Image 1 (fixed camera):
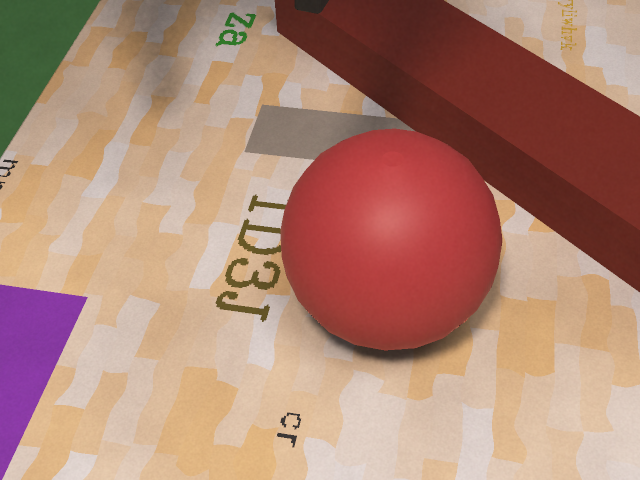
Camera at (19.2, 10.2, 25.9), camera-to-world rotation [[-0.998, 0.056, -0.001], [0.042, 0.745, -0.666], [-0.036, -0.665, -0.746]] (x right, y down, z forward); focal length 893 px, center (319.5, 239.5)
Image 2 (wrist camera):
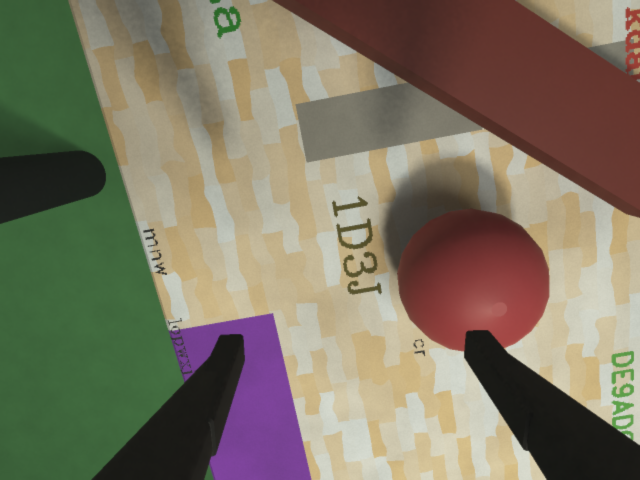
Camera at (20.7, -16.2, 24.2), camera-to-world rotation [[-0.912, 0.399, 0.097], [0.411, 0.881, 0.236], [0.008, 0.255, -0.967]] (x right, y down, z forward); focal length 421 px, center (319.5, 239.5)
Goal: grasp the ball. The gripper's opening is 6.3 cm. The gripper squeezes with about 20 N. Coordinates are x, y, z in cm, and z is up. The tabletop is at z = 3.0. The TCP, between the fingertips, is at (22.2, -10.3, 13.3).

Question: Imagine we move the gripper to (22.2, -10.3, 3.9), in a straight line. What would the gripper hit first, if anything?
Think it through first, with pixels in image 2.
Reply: Path of the gripper's tip: (354, 346) to (338, 252)
Height above the table: 10.3 cm to 0.9 cm
After 4.8 cm, a finger hits the ball at (440, 294).
Answer: The ball

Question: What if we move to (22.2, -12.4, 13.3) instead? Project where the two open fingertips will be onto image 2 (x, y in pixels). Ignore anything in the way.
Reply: (210, 286) and (439, 282)

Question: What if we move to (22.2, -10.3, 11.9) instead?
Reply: (251, 325) and (449, 322)

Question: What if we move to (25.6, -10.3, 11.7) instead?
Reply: (162, 360) and (351, 357)

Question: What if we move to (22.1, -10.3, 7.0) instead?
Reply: (271, 273) and (417, 271)

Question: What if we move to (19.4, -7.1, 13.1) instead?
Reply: (376, 396) and (582, 392)

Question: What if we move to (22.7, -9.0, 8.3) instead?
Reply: (267, 317) and (421, 314)

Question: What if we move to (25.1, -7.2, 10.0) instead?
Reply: (228, 398) and (390, 395)
